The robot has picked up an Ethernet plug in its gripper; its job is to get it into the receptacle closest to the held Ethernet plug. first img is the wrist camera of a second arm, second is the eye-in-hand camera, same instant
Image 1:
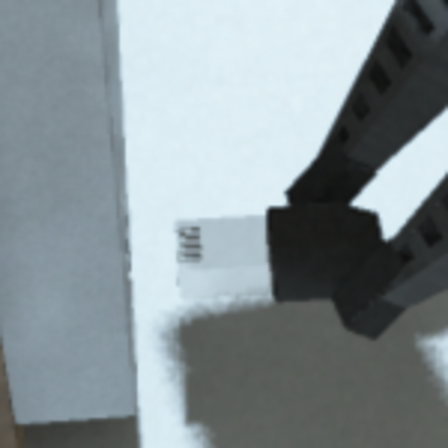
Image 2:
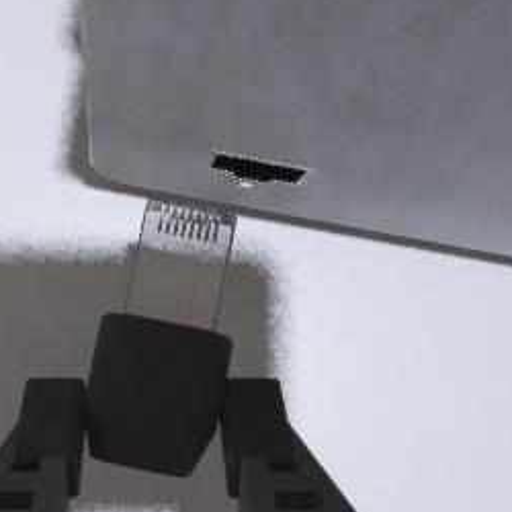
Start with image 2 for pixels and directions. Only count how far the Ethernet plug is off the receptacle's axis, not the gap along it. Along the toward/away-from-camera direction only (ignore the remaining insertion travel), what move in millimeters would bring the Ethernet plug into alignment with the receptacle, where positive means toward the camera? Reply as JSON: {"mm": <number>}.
{"mm": -3.0}
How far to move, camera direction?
3.0 mm away from the camera.
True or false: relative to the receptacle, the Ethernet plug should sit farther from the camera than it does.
True
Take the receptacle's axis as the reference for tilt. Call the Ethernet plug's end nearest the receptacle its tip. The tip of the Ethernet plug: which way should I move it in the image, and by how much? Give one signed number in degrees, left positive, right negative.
2°
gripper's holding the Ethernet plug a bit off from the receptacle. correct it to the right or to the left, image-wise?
to the right
